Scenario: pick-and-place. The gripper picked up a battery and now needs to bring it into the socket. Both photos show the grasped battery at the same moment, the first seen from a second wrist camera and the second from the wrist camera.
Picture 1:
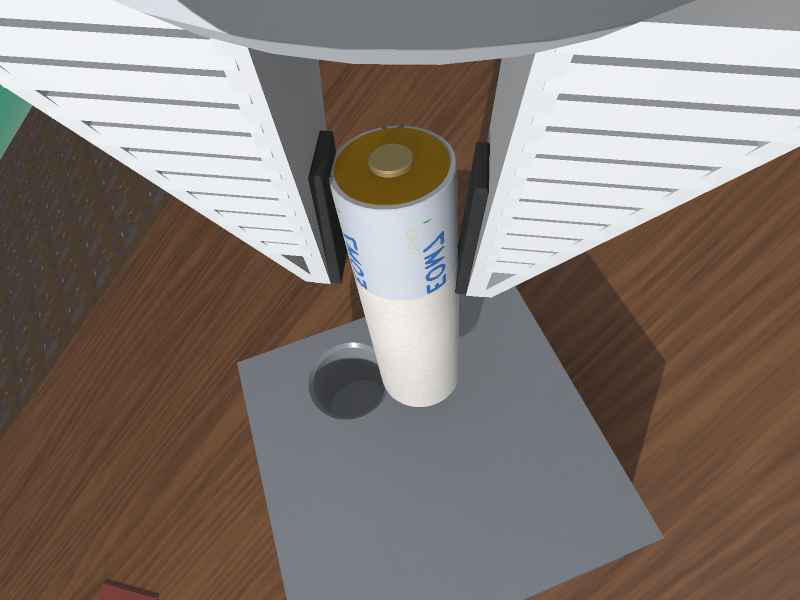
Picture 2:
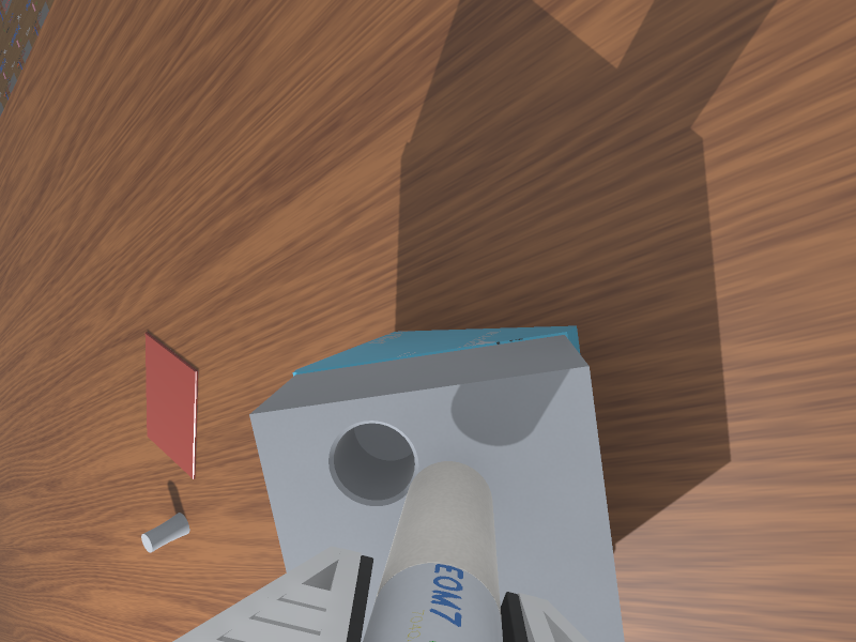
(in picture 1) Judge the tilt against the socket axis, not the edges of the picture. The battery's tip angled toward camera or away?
toward
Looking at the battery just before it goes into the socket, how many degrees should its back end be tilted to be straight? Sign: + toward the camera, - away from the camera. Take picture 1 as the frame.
+5°
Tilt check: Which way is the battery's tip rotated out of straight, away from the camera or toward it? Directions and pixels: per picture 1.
The tip is rotated 5° toward the camera.
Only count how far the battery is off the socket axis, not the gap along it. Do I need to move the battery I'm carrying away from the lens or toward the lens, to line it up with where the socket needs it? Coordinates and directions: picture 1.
I need to move it away from the lens.
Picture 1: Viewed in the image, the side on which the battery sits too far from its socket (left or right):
Right
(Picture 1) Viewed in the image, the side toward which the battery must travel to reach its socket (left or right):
Left
